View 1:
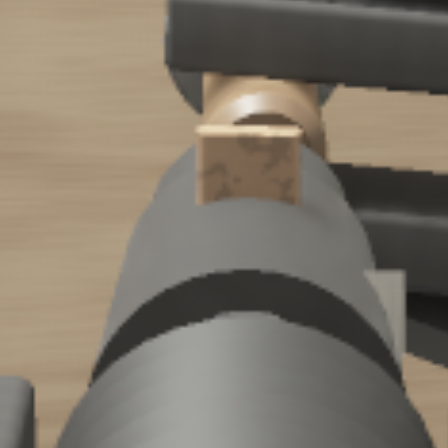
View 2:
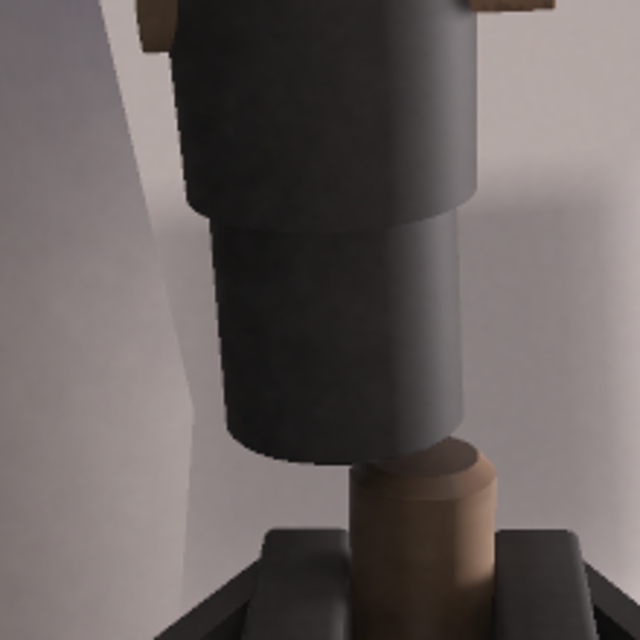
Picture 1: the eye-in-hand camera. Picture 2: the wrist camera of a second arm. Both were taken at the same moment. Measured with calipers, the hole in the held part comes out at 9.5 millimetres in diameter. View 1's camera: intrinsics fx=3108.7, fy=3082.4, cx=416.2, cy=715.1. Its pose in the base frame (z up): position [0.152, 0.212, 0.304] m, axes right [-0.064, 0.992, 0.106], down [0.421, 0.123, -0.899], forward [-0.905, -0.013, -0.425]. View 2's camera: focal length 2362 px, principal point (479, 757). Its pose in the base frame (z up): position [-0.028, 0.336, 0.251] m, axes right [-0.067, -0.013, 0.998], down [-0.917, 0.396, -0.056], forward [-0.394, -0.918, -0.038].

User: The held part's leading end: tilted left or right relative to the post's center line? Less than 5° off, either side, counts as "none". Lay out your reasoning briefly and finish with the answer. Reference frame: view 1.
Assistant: Leading end at (249, 229)
30 mm back along its center line: (248, 345)
If it were straight, that would be at (254, 323)
The difference has a component of 6.5 px left
At about 15.76 px/mm, that's 6.5 / 15.76 = 0.4 mm
Its back end leans asin(0.4 / 30) = 1° that way, so its leading end points right
Answer: none
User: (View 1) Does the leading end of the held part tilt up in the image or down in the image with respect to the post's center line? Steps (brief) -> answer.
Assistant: Leading end at (249, 229)
30 mm back along its center line: (248, 345)
If it were straight, that would be at (254, 323)
The difference has a component of 21.8 px down in the image
At about 15.29 px/mm, that's 21.8 / 15.29 = 1.4 mm
Its back end leans asin(1.4 / 30) = 3° that way, so its leading end points up in the image
Answer: Up
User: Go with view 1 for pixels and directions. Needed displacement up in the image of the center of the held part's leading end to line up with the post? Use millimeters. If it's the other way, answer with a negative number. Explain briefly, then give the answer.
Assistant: Leading end at (249, 229), post at (265, 159)
Gap along the axis ≈ 1.8 mm
Pushed straight on, it lands at (249, 224)
Its miss has a component of 64.7 px down in the image
Scale that way ≈ 13.58 px/mm
Offset = 64.7 / 13.58 = 4.8 mm
Answer: 4.8
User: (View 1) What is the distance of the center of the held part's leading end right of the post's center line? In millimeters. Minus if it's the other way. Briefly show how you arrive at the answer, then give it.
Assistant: Leading end at (249, 229), post at (265, 159)
Gap along the axis ≈ 1.8 mm
Pushed straight on, it lands at (249, 224)
Its miss has a component of 16.7 px left
Scale that way ≈ 13.76 px/mm
Offset = 16.7 / 13.76 = 1.2 mm
Answer: -1.2
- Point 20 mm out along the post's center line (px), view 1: (269, 213)
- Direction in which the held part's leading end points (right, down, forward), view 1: [-0.05, -0.39, 0.92]
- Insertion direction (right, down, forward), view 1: [-0.06, -0.35, 0.93]
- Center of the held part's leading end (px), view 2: (345, 421)
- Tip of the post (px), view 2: (423, 454)
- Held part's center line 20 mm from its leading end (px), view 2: (326, 97)
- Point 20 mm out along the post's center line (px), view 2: (426, 135)
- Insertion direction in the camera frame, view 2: [-0.02, 0.87, 0.50]
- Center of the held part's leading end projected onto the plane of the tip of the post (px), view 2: (345, 448)
